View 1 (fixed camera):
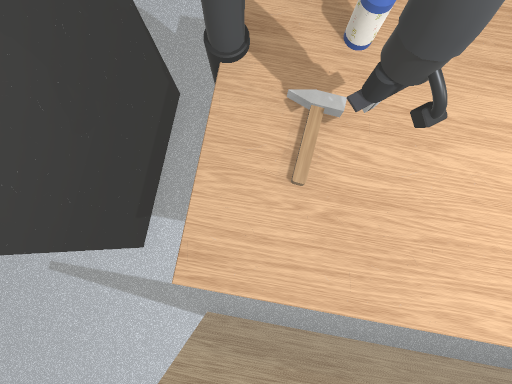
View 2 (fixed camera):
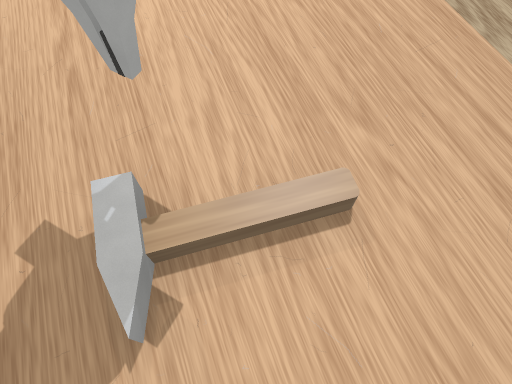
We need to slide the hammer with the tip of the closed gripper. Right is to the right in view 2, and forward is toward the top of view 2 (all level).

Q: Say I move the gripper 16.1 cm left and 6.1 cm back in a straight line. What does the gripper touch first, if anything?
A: The bottle
